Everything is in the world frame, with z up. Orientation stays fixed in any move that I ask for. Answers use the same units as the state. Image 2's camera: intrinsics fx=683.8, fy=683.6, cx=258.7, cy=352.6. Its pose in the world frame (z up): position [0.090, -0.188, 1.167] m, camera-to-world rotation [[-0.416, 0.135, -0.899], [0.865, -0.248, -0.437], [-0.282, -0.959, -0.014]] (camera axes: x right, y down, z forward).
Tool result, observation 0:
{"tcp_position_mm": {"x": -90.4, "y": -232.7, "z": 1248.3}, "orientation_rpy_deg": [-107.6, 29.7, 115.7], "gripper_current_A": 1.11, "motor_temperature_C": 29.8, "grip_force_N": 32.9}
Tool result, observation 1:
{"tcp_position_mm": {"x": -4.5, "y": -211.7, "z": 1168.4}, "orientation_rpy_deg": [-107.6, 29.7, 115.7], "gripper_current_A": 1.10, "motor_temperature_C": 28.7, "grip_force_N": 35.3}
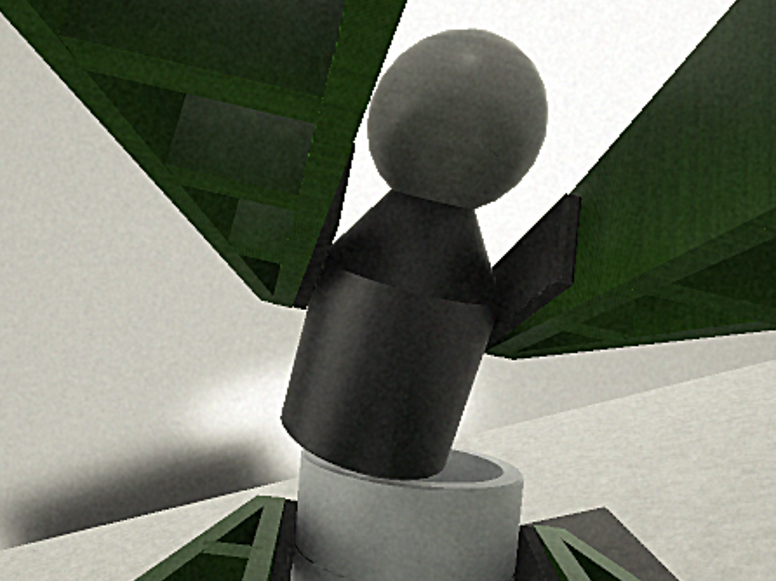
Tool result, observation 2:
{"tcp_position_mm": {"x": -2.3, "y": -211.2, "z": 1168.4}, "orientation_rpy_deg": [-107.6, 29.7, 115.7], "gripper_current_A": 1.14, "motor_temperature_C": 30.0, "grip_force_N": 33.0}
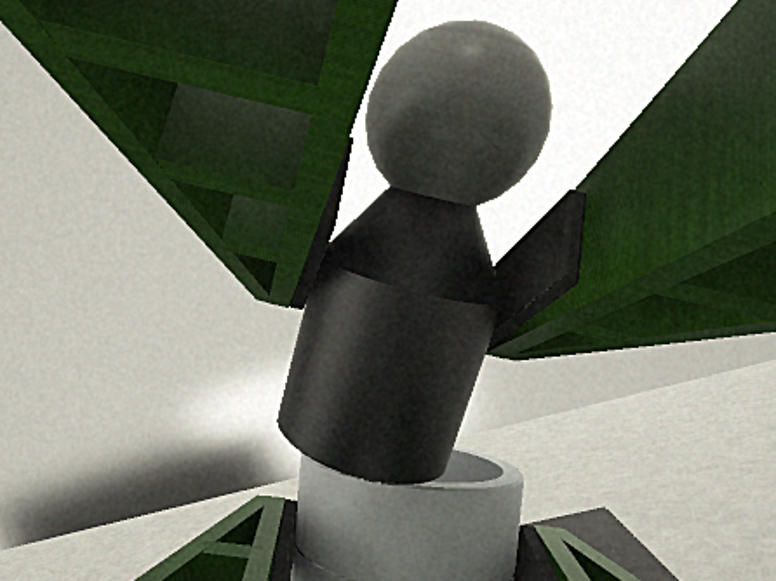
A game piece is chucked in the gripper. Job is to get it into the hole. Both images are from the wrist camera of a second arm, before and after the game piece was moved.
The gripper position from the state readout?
{"x": -2.3, "y": -211.2, "z": 1168.4}
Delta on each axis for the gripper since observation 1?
{"x": 2.2, "y": 0.5, "z": 0.0}
